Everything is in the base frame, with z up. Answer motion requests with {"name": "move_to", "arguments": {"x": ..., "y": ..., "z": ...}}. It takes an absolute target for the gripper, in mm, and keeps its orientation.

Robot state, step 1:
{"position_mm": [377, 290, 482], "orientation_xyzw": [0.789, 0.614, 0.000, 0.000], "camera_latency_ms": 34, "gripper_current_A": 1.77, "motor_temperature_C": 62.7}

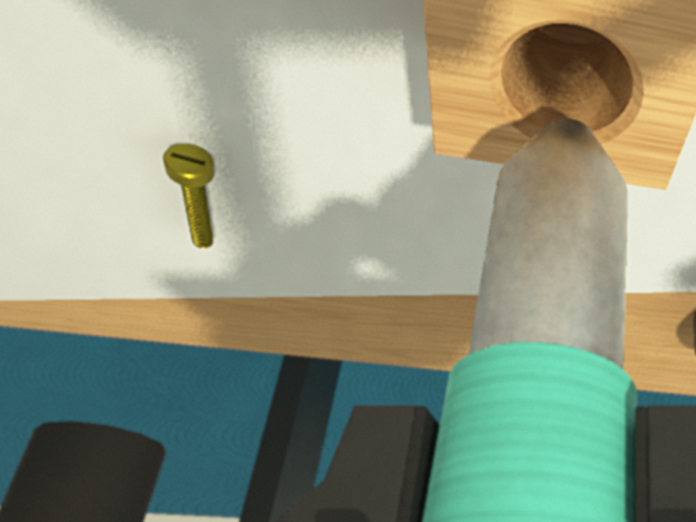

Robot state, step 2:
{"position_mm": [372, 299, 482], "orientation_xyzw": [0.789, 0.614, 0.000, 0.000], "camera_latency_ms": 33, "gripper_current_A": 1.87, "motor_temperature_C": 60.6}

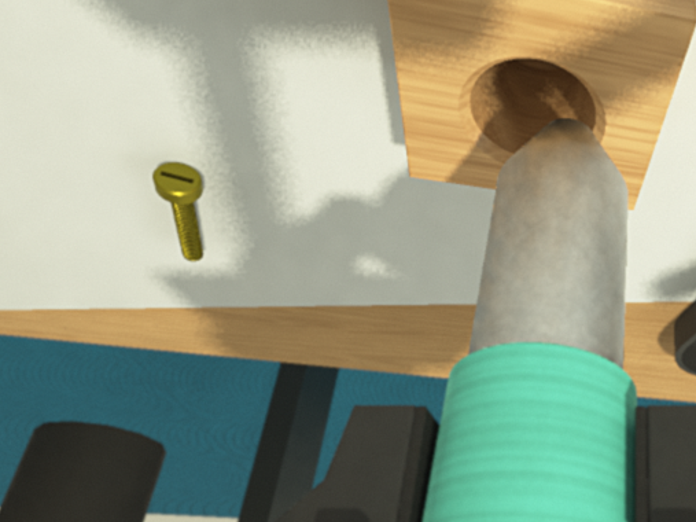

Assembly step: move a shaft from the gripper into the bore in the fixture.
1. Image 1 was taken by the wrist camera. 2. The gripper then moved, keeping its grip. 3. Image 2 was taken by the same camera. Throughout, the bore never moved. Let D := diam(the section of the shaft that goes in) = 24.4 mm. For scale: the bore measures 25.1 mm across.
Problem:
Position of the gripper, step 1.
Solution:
[377, 290, 482]
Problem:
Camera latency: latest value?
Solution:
33 ms
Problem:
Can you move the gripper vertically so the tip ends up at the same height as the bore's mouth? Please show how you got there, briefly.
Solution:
Now at [372, 299, 482]
Move by [0, 0, -4]
x: 372 + 0 = 372
y: 299 + 0 = 299
z: 482 - 4 = 478
So: {"name": "move_to", "arguments": {"x": 372, "y": 299, "z": 478}}
